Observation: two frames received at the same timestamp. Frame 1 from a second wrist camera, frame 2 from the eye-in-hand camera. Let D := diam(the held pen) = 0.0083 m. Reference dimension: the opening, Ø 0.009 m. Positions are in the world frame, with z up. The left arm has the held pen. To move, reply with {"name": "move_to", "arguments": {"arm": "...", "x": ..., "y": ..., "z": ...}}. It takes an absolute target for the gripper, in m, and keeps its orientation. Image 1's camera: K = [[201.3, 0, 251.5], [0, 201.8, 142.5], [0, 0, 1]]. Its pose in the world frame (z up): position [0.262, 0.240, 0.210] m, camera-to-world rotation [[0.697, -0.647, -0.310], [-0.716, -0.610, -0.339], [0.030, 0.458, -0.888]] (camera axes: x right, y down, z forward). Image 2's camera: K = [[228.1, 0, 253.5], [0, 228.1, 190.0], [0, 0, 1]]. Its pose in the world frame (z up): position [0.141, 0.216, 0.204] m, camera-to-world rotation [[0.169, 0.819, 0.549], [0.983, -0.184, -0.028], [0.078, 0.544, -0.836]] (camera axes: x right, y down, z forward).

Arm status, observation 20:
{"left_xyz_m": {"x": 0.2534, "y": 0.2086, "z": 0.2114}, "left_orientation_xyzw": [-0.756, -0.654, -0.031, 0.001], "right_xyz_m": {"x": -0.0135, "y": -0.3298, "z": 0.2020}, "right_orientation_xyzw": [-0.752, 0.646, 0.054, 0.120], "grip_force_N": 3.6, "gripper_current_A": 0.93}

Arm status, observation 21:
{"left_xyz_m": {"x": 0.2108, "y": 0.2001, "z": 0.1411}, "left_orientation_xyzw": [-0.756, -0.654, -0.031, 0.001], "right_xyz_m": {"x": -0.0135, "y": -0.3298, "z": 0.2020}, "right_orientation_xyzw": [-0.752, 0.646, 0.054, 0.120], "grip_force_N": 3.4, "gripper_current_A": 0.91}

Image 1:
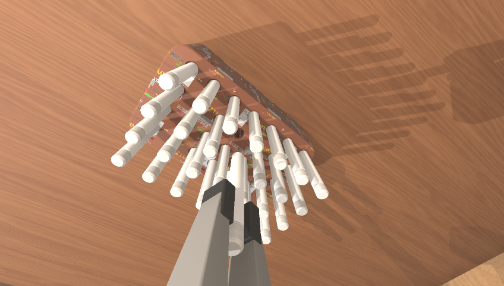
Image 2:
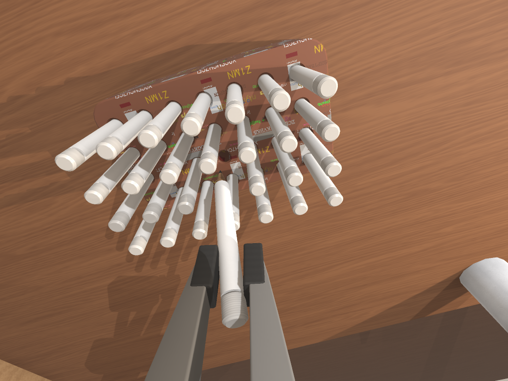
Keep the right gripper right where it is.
{"name": "move_to", "arguments": {"arm": "right", "x": -0.0135, "y": -0.3298, "z": 0.2020}}

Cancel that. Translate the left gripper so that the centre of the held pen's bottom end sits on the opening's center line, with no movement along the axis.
{"name": "move_to", "arguments": {"arm": "left", "x": 0.2118, "y": 0.2017, "z": 0.1411}}
